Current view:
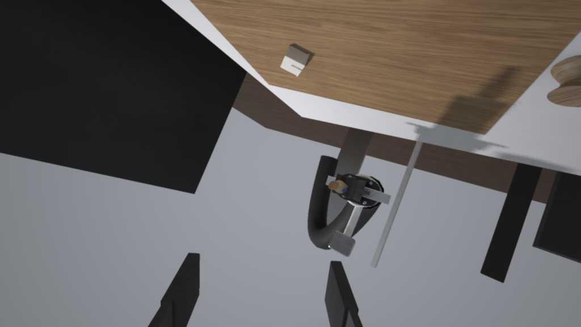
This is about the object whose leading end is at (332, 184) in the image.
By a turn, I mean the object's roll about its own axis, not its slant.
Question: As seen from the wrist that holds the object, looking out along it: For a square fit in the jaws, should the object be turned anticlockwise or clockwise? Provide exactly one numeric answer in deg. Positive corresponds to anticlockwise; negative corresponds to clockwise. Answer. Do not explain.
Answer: -25

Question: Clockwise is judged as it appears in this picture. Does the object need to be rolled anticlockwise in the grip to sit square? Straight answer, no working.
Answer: yes

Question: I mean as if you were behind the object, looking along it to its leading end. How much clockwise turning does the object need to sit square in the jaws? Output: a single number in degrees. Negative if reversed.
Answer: 25

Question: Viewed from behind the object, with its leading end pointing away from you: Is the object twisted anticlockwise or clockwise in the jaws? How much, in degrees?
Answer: anticlockwise, 25°
